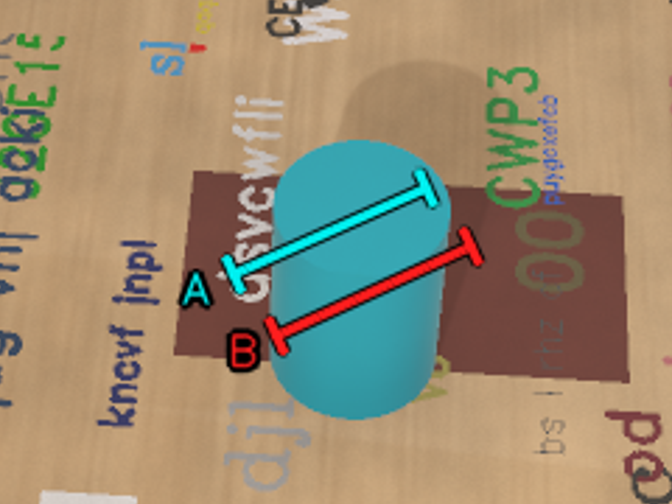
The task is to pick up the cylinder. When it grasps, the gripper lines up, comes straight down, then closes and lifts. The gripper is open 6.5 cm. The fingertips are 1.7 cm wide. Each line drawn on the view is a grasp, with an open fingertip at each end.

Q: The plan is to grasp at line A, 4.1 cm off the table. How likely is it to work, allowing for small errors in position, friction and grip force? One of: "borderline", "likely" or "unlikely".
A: likely
